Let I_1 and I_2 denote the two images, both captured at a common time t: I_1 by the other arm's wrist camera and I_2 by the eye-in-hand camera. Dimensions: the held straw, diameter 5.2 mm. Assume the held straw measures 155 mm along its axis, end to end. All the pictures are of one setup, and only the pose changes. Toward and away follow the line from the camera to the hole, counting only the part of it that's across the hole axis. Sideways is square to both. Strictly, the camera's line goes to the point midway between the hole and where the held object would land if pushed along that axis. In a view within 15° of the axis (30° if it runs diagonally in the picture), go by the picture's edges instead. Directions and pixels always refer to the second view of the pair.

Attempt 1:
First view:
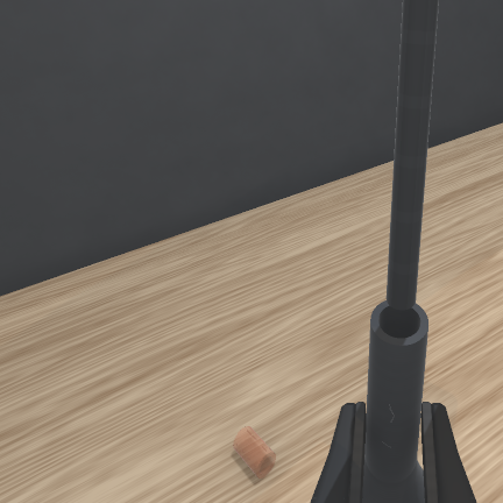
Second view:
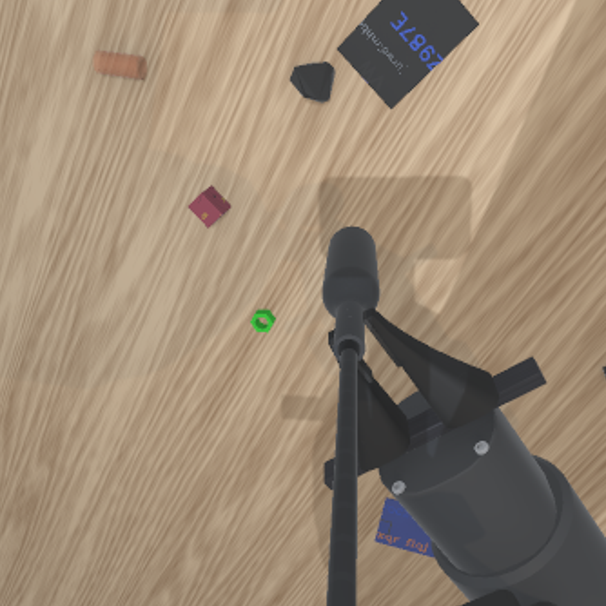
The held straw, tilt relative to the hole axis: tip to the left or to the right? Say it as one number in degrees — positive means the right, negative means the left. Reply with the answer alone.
0
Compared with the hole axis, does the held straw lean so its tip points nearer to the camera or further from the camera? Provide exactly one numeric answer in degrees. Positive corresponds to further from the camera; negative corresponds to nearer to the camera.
0
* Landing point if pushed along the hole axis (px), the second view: (349,349)

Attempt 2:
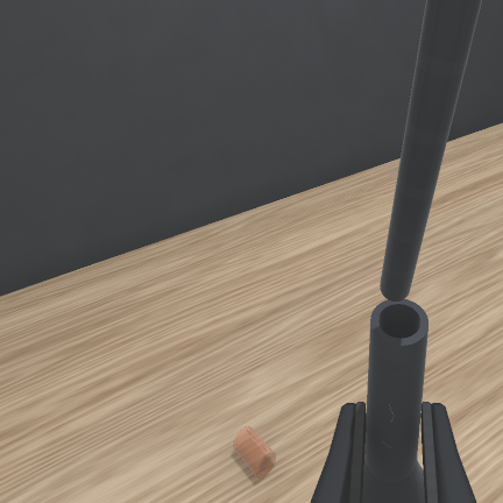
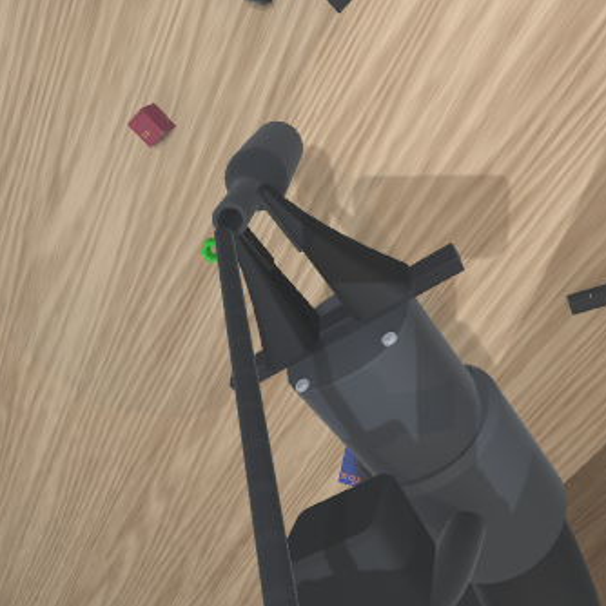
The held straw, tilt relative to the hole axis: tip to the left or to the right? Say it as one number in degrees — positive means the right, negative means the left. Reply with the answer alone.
-14
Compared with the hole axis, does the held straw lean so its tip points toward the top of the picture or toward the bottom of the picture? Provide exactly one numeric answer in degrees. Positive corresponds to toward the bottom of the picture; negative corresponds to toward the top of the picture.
-16
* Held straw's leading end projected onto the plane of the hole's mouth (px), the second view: (228,225)

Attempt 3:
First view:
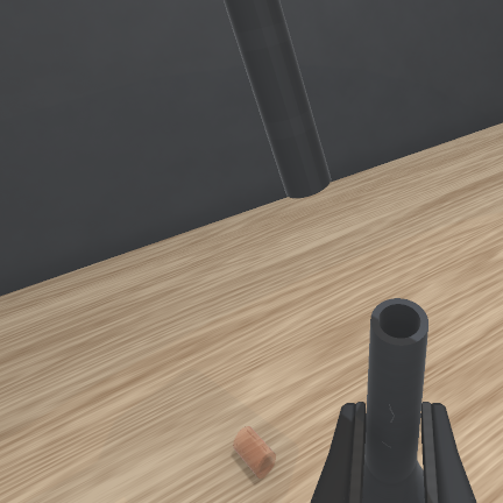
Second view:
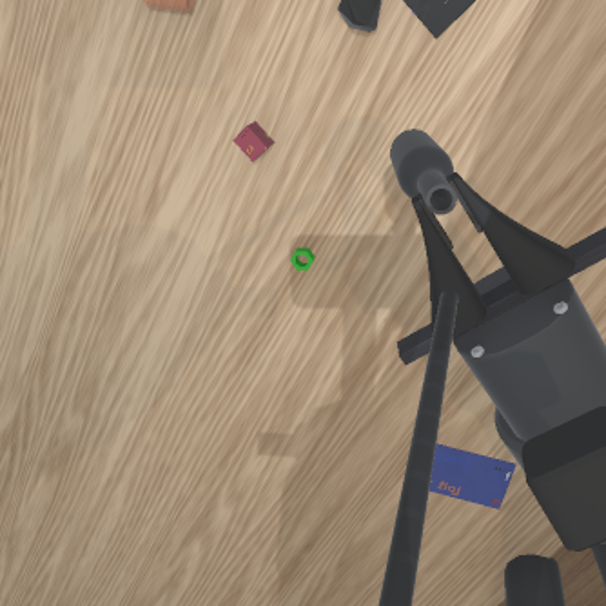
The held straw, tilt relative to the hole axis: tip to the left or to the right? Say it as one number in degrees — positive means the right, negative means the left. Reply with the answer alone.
+15
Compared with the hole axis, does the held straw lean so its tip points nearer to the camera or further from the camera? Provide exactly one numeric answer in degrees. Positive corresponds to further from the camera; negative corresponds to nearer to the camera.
-3
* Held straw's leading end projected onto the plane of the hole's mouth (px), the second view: (435,262)

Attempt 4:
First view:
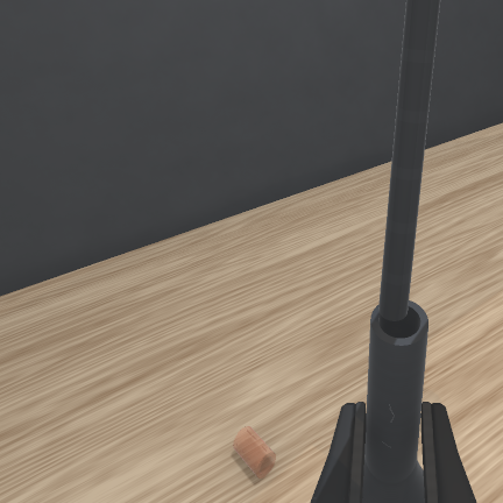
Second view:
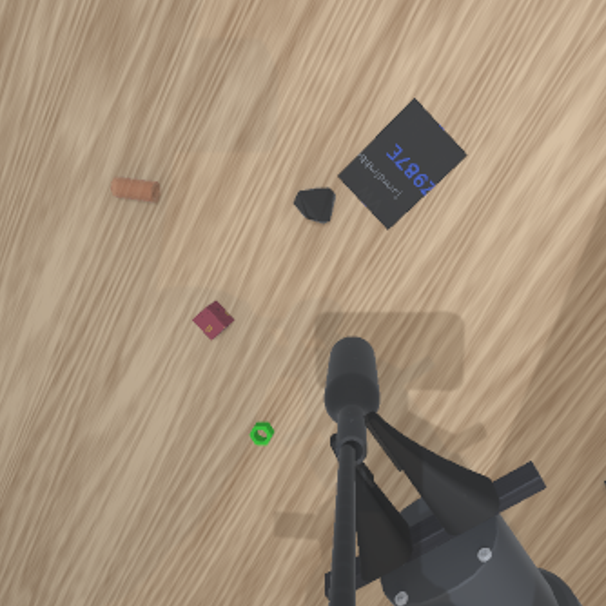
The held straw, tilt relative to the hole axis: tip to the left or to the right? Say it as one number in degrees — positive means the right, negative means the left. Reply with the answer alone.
0
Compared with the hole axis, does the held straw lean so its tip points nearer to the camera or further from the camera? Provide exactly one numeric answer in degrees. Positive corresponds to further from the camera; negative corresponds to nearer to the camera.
+4
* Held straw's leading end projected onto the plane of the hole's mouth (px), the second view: (347,450)

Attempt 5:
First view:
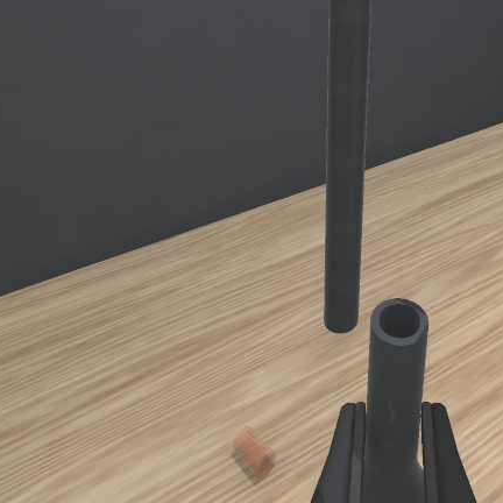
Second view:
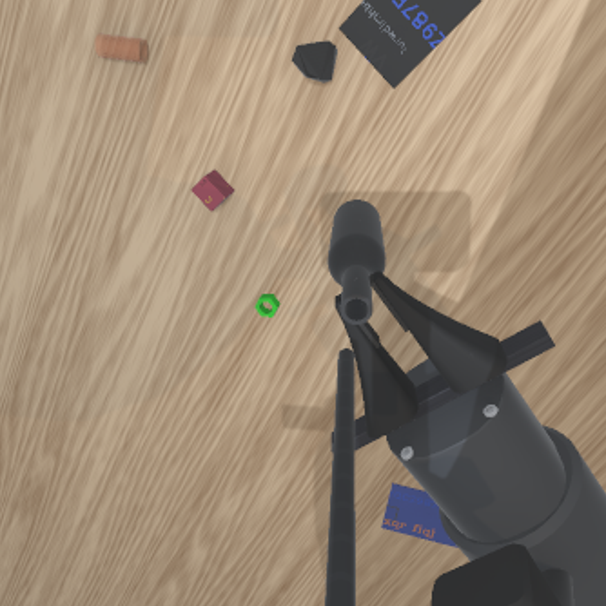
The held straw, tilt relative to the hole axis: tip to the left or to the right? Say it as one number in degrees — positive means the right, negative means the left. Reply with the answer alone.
0
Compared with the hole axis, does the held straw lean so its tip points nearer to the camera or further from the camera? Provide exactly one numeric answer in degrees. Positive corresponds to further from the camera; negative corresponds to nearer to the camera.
0
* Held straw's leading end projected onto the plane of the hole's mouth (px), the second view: (346,345)
